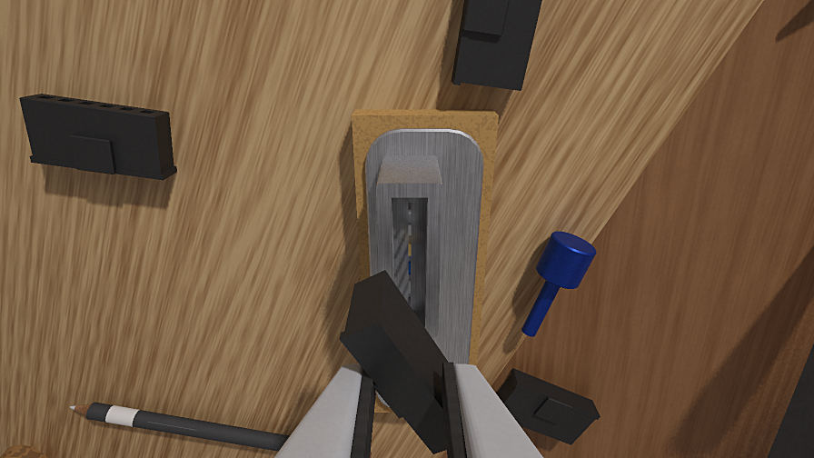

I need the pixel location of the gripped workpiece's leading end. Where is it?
(409, 332)
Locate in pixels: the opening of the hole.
(409, 267)
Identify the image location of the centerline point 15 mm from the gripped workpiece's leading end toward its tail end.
(408, 377)
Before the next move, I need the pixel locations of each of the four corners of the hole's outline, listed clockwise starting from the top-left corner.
(391, 197), (427, 197), (425, 327), (393, 327)
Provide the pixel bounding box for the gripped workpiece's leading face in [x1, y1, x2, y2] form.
[354, 269, 458, 385]
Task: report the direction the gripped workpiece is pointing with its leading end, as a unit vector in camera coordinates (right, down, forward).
[0.01, -0.48, 0.88]
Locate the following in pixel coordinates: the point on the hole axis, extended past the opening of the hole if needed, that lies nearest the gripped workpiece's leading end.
(409, 292)
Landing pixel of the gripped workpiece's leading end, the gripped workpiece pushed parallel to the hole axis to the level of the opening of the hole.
(409, 304)
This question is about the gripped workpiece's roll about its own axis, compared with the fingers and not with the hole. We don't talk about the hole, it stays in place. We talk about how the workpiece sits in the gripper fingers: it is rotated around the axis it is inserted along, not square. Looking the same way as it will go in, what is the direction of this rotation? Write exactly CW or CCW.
CCW
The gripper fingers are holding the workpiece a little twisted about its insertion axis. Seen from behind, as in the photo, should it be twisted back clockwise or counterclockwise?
Clockwise
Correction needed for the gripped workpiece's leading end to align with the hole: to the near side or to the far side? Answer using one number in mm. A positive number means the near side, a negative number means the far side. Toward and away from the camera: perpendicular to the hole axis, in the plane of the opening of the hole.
12.1
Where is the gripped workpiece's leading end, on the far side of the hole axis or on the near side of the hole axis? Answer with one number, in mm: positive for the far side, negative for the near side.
12.1
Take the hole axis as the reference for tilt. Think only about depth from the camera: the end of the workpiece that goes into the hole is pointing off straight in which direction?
Toward the camera
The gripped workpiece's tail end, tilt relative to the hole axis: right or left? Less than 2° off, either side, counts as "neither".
neither
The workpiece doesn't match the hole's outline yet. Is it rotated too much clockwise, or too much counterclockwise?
It's rotated too much counterclockwise.
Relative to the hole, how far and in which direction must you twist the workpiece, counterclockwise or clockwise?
Twist it 29° clockwise.
